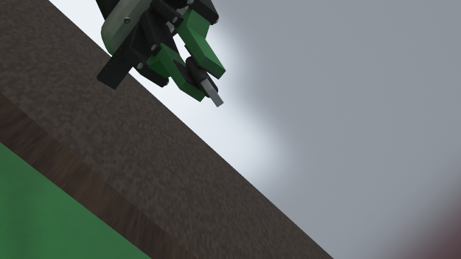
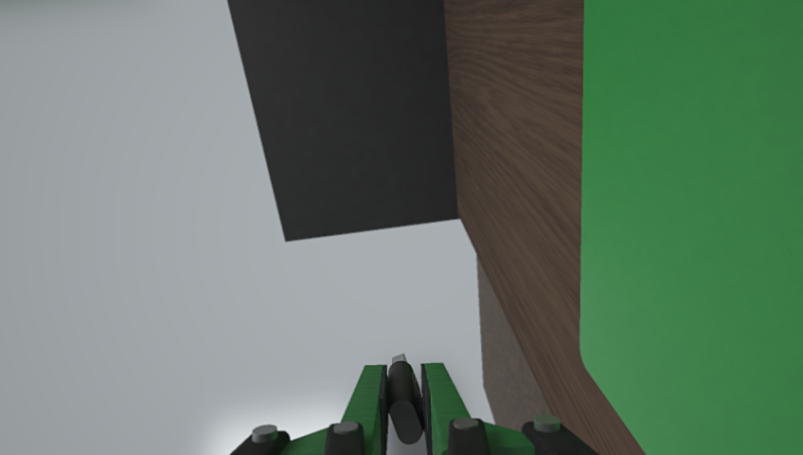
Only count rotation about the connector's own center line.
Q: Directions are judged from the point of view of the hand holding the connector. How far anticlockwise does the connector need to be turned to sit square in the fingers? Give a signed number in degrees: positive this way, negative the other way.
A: -18
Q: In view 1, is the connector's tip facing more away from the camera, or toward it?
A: Toward
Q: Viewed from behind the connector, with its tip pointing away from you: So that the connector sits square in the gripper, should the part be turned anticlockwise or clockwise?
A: Clockwise
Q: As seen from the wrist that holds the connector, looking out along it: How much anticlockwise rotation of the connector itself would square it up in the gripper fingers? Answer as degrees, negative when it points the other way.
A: -18
